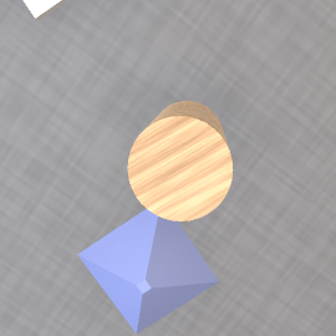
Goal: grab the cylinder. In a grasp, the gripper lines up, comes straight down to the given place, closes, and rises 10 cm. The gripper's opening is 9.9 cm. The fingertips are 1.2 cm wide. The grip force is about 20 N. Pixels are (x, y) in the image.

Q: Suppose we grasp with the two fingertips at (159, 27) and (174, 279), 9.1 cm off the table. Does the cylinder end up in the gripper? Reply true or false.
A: true
